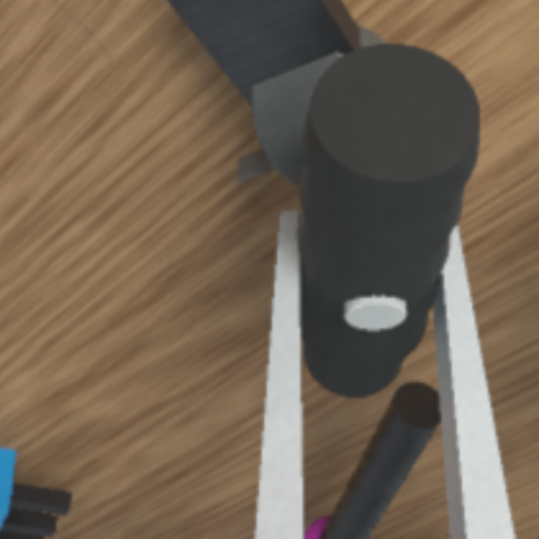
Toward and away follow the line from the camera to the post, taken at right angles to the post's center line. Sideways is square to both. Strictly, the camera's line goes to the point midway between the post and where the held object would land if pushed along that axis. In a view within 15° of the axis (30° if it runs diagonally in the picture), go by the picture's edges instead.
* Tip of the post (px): [419, 404]
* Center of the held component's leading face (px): [353, 351]
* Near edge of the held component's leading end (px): [332, 393]
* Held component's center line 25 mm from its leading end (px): [368, 265]
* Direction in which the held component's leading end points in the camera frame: [0.00, 0.46, 0.89]
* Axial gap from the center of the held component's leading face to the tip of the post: 12 mm
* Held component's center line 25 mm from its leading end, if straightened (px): [400, 242]
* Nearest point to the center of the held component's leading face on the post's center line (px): [442, 364]
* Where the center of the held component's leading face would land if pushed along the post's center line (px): [335, 393]
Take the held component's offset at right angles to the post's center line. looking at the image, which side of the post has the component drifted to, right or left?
left
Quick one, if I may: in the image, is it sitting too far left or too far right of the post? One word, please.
left
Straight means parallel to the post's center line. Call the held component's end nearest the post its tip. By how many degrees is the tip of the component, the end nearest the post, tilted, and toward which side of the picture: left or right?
5° to the right
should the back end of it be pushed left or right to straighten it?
right
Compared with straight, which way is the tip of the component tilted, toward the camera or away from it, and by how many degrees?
Away from the camera, 11°
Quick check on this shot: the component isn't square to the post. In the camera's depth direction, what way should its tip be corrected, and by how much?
Toward the camera, 11°
